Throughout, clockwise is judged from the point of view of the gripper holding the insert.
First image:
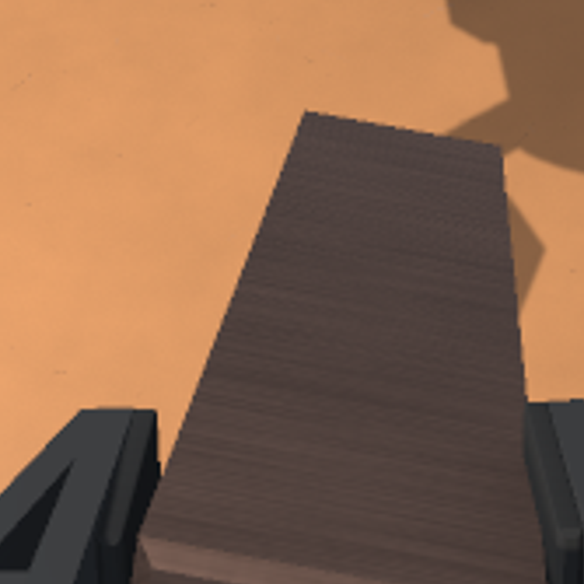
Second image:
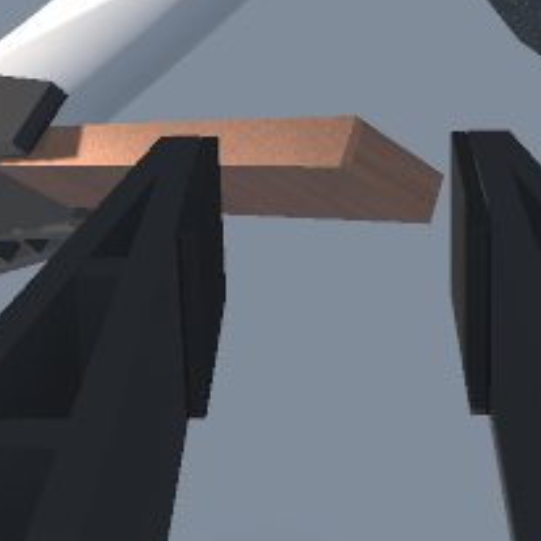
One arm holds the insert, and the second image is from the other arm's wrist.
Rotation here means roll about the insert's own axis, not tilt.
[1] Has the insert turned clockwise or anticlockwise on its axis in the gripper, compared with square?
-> Clockwise
